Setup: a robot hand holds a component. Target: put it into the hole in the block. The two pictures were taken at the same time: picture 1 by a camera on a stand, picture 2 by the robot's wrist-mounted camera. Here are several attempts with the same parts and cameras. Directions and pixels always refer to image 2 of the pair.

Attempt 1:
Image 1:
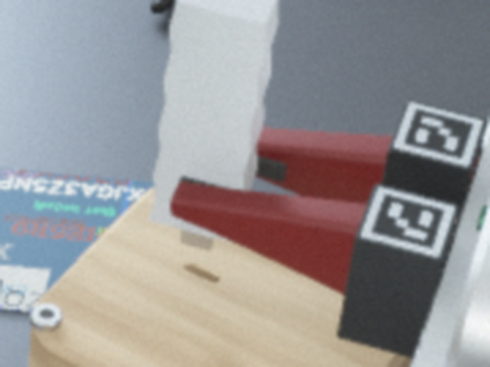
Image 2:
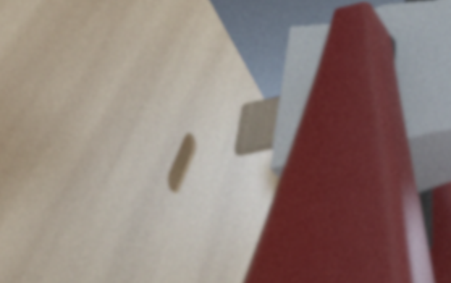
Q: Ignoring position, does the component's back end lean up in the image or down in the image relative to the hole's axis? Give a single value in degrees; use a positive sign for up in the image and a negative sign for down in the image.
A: 0
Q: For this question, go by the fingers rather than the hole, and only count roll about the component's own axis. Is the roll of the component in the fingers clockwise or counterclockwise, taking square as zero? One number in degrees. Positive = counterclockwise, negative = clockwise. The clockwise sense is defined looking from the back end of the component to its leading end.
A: 0
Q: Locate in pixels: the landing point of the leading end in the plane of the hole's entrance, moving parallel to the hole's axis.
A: [178, 142]
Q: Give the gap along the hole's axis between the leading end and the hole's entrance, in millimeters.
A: 8

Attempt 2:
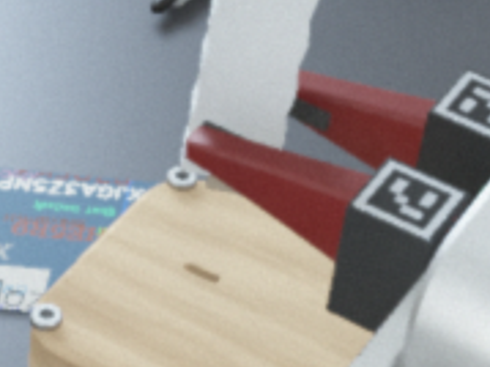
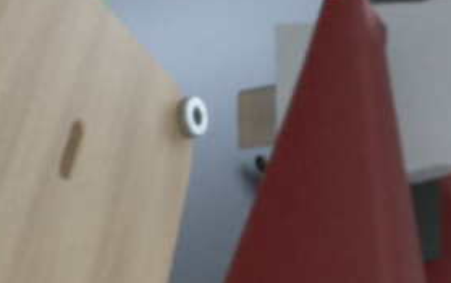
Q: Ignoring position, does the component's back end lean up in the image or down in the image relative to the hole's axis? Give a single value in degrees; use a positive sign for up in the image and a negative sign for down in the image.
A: -3
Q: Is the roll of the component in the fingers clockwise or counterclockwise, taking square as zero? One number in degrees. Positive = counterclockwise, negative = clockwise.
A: 26
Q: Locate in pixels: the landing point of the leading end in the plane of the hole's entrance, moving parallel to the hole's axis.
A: [55, 162]
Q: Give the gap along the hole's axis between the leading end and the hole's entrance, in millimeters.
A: 26

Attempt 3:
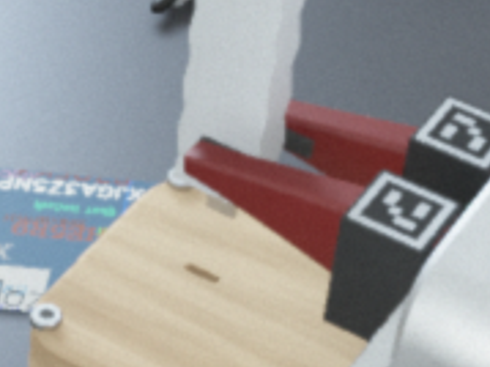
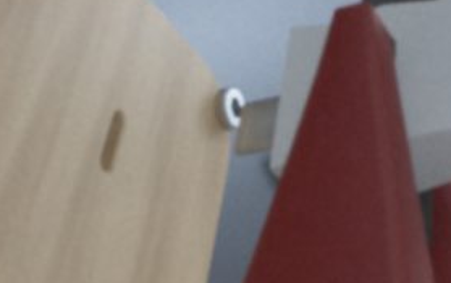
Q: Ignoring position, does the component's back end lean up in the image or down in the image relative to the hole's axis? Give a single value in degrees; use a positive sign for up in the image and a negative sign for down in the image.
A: 0
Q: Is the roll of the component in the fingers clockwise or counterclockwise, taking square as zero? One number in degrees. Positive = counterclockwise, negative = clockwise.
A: 0
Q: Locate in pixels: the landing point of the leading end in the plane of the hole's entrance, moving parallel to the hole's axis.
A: [108, 157]
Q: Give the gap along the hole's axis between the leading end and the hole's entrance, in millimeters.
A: 18

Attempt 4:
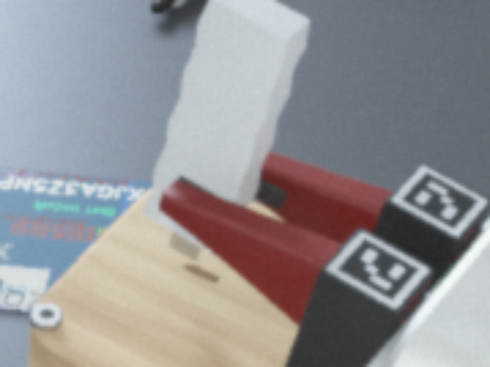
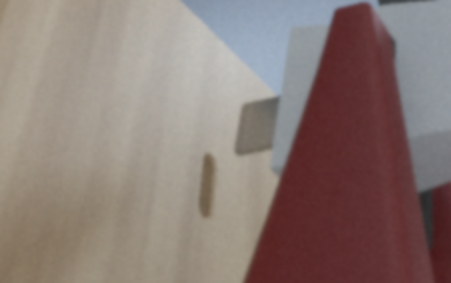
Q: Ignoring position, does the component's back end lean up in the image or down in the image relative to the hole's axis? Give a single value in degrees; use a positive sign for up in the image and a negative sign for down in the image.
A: -8
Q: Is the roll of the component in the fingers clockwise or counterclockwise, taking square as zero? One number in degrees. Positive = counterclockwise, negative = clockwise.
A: 0
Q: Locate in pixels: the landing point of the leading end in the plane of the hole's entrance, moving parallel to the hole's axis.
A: [194, 147]
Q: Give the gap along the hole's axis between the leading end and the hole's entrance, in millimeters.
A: 6
